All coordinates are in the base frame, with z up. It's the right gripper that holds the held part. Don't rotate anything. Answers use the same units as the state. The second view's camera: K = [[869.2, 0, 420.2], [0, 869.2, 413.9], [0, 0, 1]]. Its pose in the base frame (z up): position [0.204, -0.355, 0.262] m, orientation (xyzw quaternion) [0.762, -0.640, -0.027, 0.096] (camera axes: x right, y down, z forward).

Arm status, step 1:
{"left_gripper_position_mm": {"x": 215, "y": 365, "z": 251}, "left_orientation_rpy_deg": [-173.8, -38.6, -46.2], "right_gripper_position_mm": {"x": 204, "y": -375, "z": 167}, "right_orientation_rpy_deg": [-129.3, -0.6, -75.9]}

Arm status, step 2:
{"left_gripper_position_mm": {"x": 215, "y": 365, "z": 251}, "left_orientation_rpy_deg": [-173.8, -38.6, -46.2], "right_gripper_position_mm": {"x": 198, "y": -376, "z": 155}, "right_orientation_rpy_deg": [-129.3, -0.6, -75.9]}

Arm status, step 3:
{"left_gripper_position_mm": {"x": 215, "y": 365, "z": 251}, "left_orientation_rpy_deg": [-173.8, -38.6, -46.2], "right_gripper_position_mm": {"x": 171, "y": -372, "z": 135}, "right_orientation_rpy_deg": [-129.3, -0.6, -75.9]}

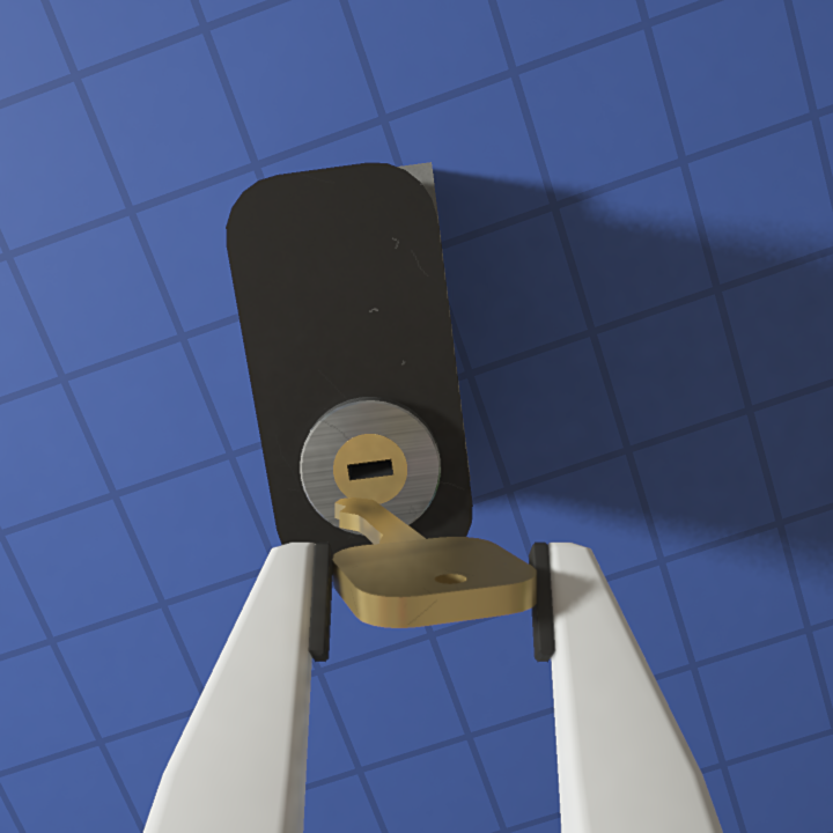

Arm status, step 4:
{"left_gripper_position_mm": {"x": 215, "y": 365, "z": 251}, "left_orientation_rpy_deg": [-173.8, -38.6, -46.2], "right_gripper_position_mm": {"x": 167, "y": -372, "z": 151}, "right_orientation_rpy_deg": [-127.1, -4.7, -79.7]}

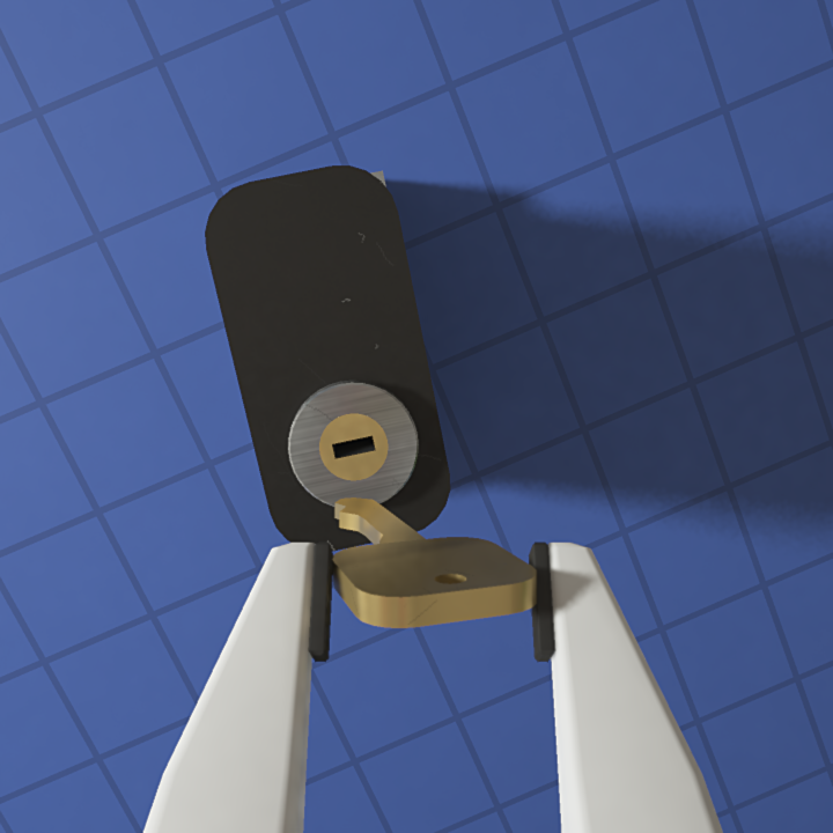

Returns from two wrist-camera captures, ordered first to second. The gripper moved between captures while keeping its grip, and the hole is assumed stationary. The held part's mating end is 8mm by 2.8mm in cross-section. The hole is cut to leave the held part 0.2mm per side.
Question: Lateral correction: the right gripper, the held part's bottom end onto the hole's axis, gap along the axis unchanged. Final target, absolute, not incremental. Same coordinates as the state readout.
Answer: {"x": 173, "y": -372, "z": 151}
